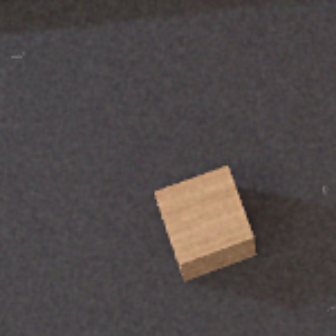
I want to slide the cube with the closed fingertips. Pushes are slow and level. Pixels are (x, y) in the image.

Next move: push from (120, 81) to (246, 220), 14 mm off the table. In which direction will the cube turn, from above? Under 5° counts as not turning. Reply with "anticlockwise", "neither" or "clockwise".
clockwise
